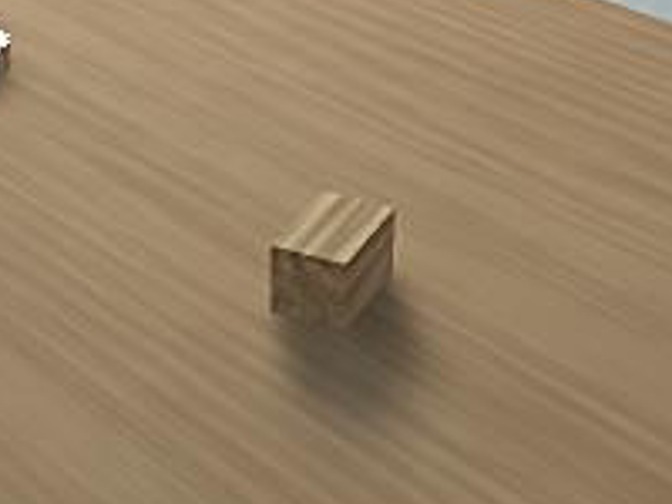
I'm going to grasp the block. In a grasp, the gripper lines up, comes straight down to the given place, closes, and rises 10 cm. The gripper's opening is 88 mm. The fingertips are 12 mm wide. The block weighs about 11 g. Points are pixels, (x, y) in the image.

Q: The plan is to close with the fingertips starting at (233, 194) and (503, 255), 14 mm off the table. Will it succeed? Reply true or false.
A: true
